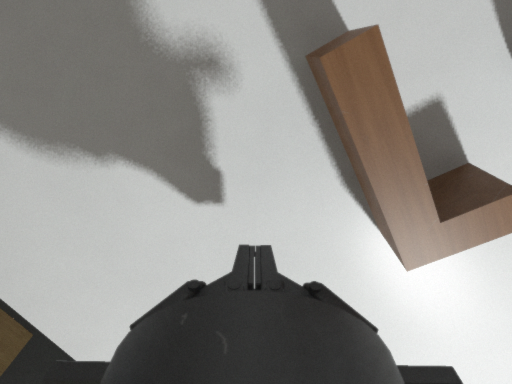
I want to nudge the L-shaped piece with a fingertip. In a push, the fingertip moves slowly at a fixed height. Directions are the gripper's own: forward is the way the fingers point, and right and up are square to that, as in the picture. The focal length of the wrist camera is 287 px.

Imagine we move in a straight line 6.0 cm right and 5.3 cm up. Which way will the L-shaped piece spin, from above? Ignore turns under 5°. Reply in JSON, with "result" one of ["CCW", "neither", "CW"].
{"result": "CW"}
